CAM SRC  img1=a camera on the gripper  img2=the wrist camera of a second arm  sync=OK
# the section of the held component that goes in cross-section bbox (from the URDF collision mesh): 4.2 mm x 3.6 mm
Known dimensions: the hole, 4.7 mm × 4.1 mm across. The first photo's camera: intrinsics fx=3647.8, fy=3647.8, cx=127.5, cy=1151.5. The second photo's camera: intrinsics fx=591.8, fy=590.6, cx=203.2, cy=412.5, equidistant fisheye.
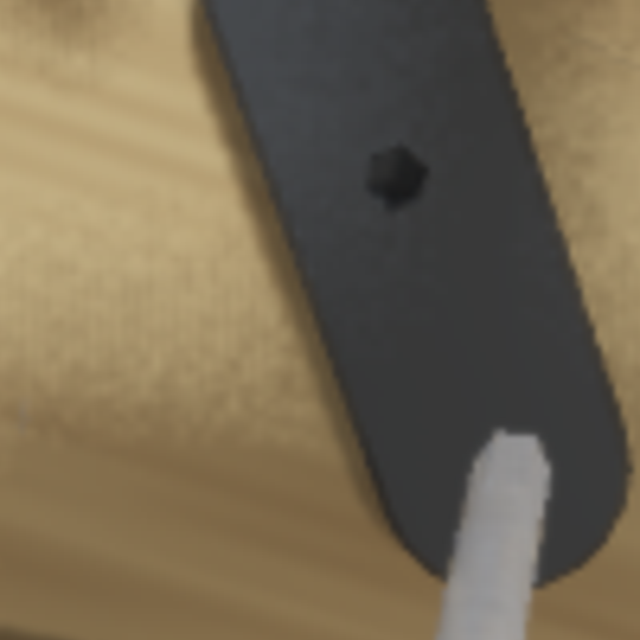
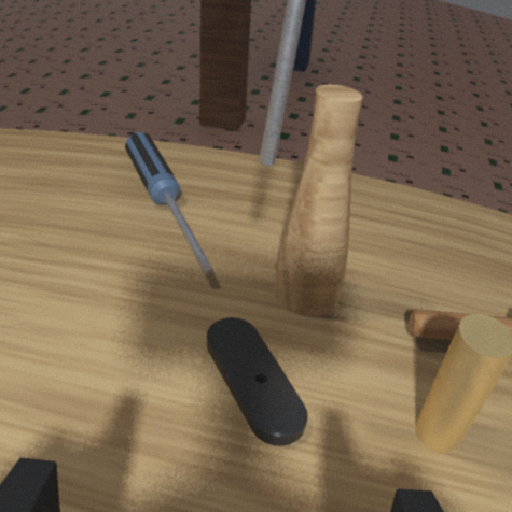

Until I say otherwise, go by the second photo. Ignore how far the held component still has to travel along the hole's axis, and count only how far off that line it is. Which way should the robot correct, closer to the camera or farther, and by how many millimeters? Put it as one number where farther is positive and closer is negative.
+1.6 mm

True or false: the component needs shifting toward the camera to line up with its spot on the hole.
False

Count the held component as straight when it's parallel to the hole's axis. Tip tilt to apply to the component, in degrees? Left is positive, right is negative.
-5°

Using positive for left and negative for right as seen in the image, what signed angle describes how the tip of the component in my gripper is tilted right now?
5°

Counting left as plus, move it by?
-5.3 mm

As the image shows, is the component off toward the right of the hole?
No

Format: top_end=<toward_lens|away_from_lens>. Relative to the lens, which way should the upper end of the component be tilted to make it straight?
top_end=toward_lens
